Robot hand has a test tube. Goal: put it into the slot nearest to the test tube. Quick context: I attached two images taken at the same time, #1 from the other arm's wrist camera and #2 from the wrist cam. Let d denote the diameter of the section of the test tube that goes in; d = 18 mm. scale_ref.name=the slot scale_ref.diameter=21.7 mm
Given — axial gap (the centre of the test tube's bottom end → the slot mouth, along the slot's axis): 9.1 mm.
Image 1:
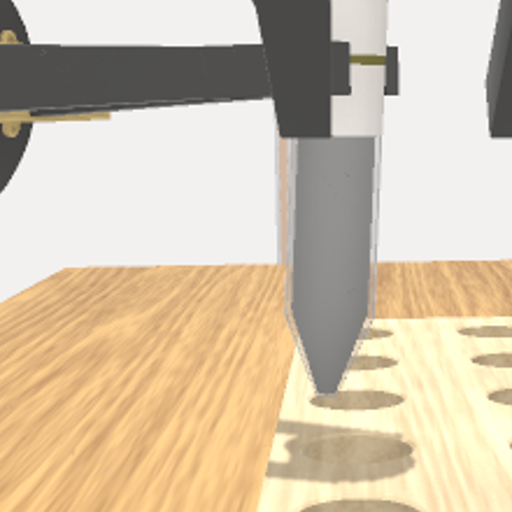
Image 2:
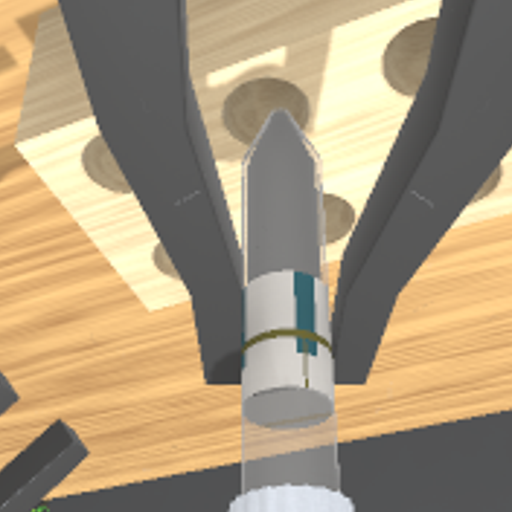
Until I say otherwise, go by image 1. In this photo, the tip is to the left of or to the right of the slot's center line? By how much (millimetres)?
Left, 6.0 mm
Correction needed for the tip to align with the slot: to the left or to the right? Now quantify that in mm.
Right, 6.0 mm
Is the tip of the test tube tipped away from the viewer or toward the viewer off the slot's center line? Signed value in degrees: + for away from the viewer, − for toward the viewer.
2
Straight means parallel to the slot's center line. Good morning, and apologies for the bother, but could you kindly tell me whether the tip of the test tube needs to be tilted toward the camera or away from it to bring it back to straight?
Toward
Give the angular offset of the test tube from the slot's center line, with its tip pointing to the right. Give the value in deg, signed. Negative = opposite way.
-3
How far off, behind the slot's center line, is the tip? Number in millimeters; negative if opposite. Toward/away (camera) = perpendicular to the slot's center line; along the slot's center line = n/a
5.6
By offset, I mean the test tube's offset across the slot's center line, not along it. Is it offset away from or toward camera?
Away
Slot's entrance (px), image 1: (357, 447)
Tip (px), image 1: (326, 395)
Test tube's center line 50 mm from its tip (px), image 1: (336, 146)
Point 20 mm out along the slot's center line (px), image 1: (355, 345)
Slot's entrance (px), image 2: (266, 116)
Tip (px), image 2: (279, 115)
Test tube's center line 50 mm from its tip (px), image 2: (284, 287)
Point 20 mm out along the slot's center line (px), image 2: (268, 172)
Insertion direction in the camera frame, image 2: [0.00, -0.84, 0.54]
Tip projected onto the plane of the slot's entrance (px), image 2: (278, 90)
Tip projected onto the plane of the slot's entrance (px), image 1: (327, 440)
